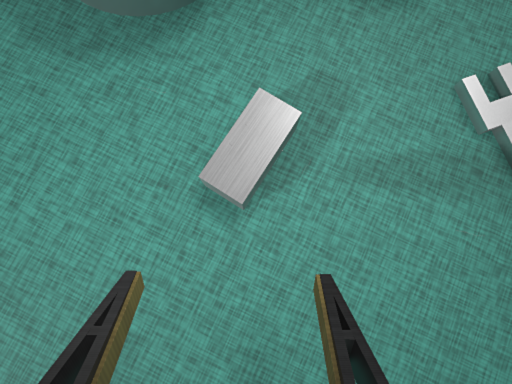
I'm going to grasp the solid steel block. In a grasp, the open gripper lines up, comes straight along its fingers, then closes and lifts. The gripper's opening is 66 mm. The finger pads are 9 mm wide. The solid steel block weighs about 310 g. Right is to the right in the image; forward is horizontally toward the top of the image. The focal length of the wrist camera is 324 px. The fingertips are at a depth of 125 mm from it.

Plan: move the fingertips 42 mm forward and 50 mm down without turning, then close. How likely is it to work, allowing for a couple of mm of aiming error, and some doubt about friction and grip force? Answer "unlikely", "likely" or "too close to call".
unlikely

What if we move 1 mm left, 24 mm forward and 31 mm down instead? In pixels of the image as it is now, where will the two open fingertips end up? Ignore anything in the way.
(165, 223) and (299, 225)

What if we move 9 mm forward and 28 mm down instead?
(163, 255) and (303, 257)

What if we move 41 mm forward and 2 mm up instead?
(147, 173) and (311, 175)
